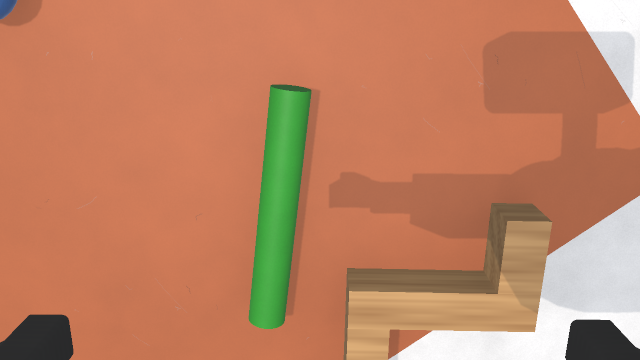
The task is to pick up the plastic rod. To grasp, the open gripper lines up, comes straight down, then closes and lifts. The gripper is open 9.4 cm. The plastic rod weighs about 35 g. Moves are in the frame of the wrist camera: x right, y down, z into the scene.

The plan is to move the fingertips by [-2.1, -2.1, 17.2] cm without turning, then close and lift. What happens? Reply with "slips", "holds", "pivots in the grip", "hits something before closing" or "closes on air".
holds

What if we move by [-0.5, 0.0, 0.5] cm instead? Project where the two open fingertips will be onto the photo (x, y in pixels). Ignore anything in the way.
[59, 327] and [530, 331]

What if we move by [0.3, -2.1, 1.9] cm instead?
[123, 218] and [541, 222]
